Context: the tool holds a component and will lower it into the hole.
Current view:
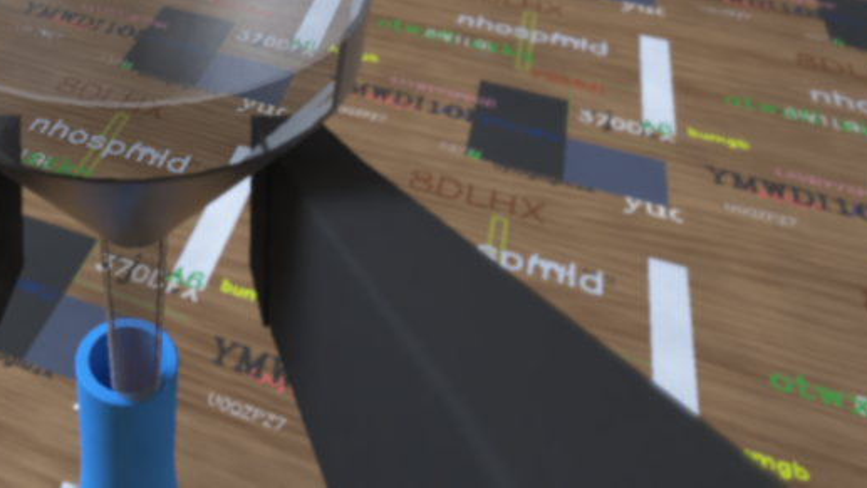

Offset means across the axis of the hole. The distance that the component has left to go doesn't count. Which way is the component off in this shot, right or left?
It's off to the right.
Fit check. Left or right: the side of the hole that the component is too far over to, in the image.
Right
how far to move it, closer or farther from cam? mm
farther, 6.1 mm
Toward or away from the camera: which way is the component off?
Toward the camera
